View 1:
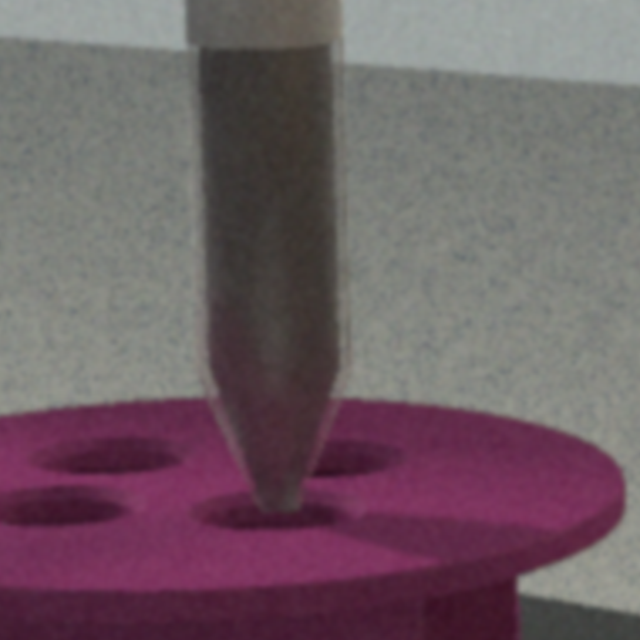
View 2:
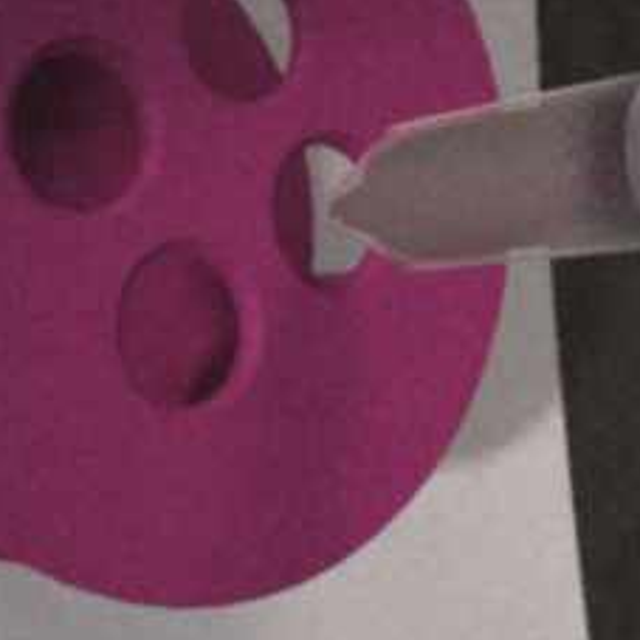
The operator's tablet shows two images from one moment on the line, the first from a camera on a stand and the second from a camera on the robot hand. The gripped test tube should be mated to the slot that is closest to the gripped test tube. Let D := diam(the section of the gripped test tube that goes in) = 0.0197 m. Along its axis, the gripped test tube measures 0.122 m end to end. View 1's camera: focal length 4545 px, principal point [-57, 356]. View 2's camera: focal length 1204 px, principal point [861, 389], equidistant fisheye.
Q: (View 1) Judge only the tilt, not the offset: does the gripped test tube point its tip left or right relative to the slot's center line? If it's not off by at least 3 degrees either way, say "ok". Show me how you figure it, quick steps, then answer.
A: Tip at [278, 508]
50 mm back along its center line: [267, 120]
If it were straight, that would be at [264, 121]
The difference has a component of 2.4 px right
At about 7.98 px/mm, that's 2.4 / 7.98 = 0.3 mm
Its rear end leans asin(0.3 / 50) = 0° that way
Answer: ok
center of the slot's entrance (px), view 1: [277, 509]
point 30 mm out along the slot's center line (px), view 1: [269, 279]
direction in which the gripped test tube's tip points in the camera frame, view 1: [0.04, 0.98, 0.20]
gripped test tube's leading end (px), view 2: [336, 210]
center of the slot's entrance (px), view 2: [335, 212]
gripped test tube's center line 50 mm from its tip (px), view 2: [606, 167]
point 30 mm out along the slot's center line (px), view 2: [481, 188]
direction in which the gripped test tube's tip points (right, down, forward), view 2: [-0.89, 0.01, 0.45]
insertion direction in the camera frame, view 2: [-0.89, 0.00, 0.46]
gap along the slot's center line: 0.2 mm
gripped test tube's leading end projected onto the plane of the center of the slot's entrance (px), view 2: [335, 210]
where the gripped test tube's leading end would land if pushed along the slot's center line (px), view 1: [278, 509]

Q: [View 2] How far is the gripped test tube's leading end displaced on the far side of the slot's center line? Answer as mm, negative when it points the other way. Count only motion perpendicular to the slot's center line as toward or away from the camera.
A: 0.1
